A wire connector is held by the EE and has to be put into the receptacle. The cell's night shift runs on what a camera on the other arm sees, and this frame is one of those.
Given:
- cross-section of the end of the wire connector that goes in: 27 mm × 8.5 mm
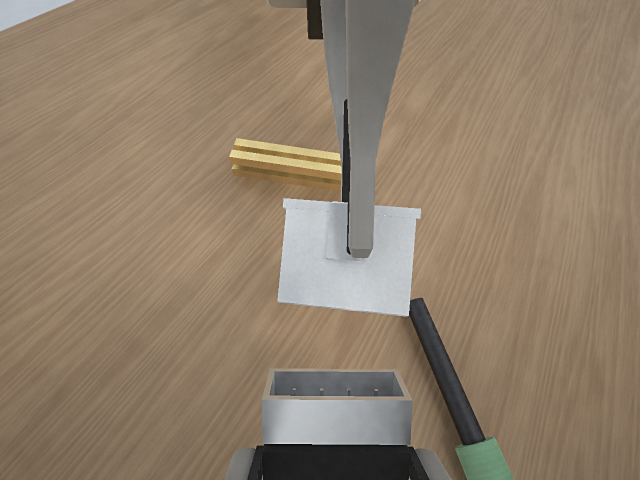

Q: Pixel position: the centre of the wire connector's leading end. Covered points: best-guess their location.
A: (341, 306)
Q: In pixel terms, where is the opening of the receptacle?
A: (335, 383)
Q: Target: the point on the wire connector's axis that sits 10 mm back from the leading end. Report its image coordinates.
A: (345, 260)
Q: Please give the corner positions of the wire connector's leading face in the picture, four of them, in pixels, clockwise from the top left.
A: (277, 302), (284, 297), (401, 310), (408, 317)
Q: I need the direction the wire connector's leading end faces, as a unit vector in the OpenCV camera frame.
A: [-0.09, 0.99, -0.05]
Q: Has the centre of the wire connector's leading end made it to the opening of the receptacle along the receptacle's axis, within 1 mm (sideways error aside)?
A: No
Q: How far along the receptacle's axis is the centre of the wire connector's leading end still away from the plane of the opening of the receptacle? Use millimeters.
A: 16.8 mm
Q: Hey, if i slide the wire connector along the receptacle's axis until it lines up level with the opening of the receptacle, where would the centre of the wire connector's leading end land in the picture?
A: (340, 378)
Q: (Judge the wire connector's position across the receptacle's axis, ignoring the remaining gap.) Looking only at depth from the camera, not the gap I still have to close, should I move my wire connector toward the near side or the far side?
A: Toward the near side.
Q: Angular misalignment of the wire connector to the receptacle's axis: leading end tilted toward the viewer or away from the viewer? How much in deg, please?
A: 11 degrees toward
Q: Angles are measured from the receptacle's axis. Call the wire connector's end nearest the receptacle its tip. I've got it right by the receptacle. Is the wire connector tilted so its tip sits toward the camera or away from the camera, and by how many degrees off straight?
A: Tip toward the camera, 11°
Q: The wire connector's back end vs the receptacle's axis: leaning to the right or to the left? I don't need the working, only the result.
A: Right
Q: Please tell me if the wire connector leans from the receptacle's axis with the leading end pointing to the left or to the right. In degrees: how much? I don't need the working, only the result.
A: 4 degrees left
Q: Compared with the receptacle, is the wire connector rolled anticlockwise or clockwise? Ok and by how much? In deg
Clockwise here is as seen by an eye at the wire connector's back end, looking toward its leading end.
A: 6 degrees clockwise
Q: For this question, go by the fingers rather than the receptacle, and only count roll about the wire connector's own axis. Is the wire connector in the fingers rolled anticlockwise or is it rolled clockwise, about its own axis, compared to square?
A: Clockwise
